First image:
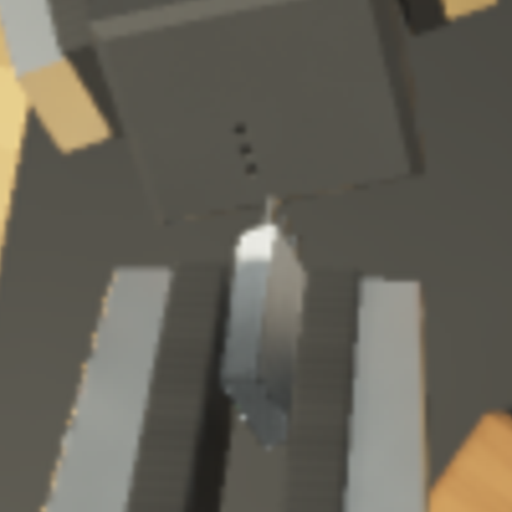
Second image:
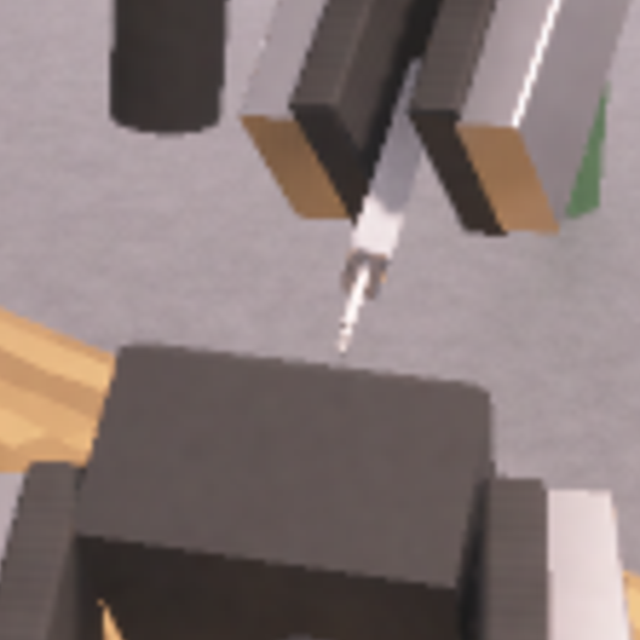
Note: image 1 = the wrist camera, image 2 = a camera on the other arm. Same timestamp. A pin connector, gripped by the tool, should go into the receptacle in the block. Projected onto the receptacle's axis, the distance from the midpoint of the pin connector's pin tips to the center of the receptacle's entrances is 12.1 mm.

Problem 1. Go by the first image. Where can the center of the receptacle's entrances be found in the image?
[246, 151]
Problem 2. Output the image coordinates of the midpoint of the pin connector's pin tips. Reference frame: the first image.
[284, 218]
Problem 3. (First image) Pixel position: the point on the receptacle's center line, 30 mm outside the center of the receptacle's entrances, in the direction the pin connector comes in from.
[244, 344]
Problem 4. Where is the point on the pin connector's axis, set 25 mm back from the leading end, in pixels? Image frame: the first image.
[262, 391]
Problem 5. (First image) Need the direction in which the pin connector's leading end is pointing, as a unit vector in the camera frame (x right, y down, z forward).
[0.05, -0.64, 0.77]
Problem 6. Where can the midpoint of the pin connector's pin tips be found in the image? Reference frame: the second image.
[343, 339]
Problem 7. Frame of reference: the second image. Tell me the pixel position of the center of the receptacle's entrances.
[359, 463]
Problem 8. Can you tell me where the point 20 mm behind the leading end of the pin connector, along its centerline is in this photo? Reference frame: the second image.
[402, 154]
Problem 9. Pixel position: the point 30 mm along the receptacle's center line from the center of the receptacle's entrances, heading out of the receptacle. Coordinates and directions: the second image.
[421, 175]
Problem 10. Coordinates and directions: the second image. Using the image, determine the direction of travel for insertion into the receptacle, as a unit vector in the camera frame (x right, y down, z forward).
[-0.18, 0.90, -0.41]
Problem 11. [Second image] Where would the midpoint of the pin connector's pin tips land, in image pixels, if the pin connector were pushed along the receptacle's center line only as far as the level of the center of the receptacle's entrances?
[316, 460]
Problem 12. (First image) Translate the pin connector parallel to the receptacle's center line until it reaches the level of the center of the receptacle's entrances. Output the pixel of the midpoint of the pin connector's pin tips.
[283, 147]
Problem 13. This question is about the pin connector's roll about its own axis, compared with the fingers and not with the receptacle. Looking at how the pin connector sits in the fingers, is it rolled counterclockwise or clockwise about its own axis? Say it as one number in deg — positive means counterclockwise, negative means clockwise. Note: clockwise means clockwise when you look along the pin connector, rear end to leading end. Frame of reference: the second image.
+26
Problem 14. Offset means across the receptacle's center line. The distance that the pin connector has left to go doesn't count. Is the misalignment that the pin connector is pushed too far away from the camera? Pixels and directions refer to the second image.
Yes
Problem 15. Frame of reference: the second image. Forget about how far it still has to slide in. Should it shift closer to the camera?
Yes
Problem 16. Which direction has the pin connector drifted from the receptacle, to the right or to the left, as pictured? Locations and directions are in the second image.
It has drifted to the left.
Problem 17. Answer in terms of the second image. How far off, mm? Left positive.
3.6 mm
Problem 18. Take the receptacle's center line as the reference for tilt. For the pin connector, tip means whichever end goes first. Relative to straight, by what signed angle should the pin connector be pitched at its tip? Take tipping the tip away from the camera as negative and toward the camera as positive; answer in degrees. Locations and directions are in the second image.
+3°
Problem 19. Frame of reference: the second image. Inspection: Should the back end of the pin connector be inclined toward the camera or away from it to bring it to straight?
The back end should be inclined 3° away from the camera.
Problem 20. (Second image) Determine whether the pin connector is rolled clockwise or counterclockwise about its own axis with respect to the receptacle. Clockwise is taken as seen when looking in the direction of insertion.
Counterclockwise
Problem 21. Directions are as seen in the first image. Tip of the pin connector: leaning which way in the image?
Right
